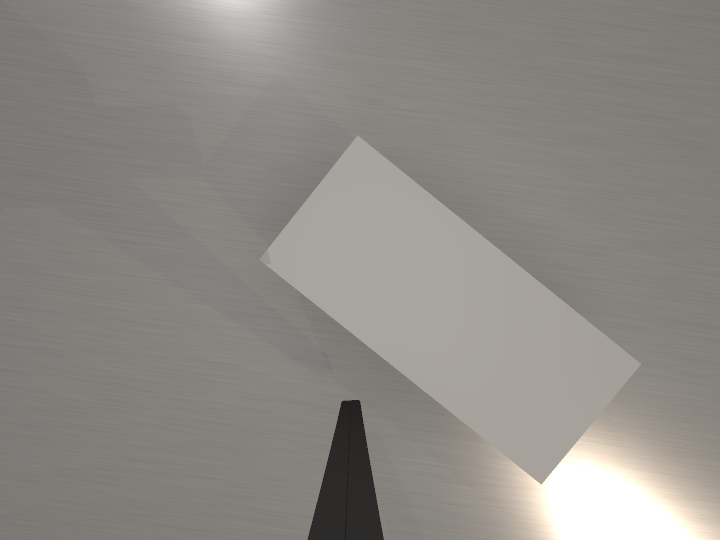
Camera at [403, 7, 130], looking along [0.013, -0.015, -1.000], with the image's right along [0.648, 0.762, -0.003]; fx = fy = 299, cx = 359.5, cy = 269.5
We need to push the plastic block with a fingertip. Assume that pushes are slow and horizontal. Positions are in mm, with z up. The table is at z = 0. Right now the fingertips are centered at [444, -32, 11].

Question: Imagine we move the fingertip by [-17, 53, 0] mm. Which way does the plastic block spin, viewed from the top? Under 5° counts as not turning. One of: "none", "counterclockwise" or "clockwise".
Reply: clockwise
